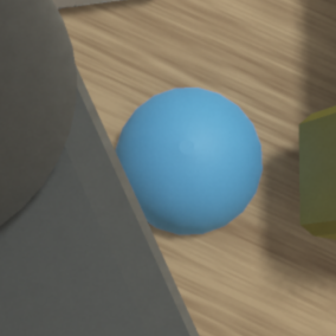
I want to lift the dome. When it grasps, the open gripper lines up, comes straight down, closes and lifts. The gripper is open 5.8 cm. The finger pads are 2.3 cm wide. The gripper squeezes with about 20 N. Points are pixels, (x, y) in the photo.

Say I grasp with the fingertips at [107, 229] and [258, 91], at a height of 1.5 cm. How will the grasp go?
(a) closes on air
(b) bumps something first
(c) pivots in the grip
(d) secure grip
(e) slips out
e
